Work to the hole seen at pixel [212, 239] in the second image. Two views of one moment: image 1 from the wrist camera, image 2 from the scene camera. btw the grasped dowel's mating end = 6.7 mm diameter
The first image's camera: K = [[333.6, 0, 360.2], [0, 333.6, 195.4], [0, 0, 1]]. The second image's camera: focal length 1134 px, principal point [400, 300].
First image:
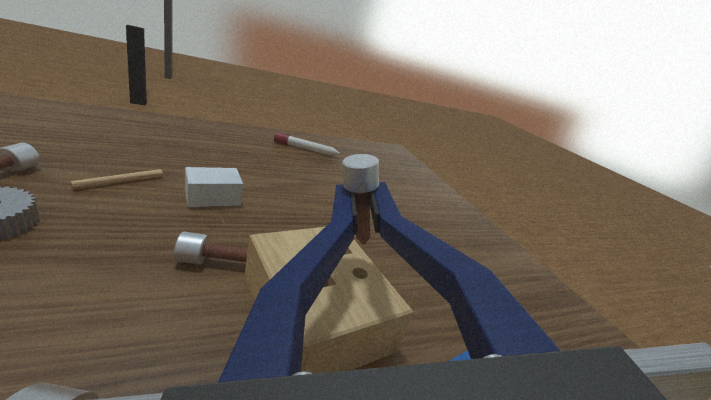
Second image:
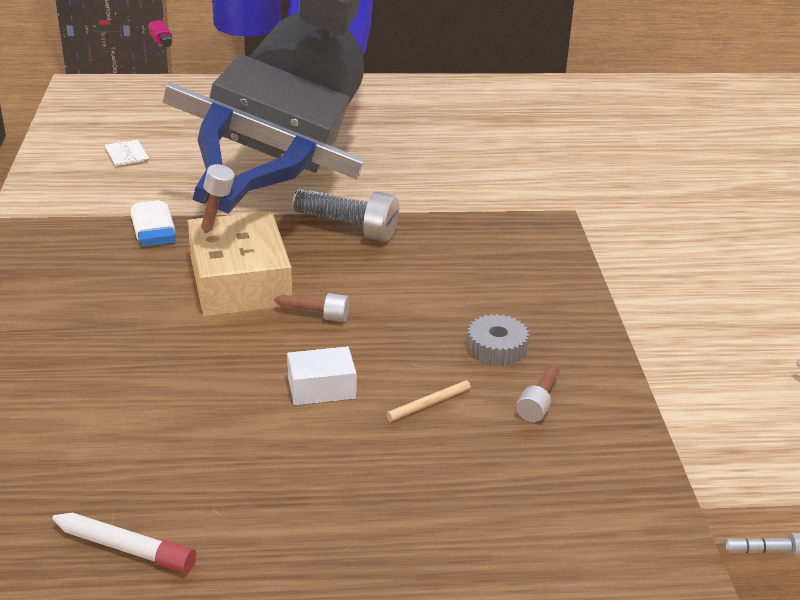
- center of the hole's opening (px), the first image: [360, 273]
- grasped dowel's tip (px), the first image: [363, 243]
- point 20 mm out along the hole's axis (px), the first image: [371, 238]
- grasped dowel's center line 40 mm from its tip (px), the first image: [360, 165]
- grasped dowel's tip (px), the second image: [205, 232]
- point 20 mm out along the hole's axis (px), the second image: [210, 209]
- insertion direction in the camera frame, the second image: [-0.03, 0.83, 0.56]
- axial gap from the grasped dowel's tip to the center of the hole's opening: 9.8 mm
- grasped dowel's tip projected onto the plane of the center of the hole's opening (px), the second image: [206, 247]
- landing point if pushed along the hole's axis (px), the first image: [358, 260]
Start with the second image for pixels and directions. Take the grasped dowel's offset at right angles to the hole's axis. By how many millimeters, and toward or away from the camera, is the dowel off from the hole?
8.9 mm toward the camera.
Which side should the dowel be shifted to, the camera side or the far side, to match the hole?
The far side, 8.9 mm.
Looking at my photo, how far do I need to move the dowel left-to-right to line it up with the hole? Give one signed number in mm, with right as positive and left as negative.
+3.6 mm
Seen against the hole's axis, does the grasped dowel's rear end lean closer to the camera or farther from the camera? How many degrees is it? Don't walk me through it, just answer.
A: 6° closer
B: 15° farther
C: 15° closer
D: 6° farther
A
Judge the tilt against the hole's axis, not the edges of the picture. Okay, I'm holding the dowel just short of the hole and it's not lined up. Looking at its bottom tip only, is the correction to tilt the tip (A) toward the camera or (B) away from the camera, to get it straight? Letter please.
A
